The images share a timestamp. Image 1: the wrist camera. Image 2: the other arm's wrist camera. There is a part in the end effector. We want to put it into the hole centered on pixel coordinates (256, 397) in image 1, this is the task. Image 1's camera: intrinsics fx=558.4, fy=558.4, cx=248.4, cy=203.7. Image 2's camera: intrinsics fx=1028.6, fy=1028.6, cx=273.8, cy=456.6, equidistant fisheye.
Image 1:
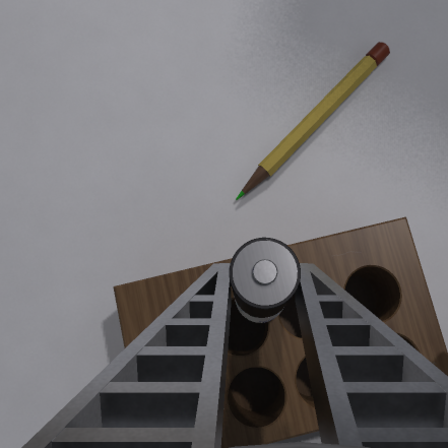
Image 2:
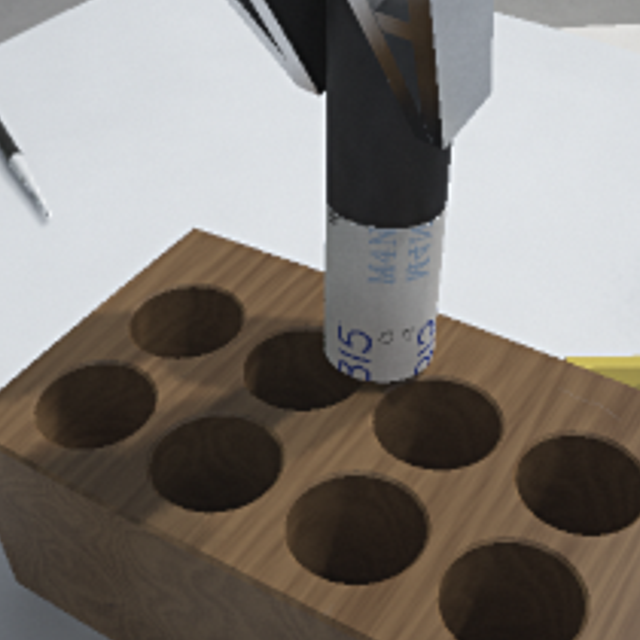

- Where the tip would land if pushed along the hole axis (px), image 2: [378, 356]
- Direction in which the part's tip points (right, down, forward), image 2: [0.02, 0.71, 0.70]
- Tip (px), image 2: [378, 348]
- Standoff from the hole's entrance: 1.9 mm
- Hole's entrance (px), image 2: [215, 459]
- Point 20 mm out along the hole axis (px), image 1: [257, 404]
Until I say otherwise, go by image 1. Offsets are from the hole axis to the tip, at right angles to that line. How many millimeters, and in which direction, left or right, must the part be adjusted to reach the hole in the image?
1.5 mm, left
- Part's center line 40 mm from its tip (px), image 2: [389, 133]
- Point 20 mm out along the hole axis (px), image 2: [201, 361]
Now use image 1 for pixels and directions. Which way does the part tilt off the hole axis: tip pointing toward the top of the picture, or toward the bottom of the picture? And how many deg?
Down, 2°
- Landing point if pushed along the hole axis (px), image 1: [260, 297]
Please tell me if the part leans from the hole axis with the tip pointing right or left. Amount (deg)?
0°
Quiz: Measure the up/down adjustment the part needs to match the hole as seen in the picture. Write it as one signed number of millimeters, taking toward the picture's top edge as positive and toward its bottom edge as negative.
-34.9 mm
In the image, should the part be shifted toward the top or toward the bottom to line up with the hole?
Toward the bottom
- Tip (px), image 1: [260, 297]
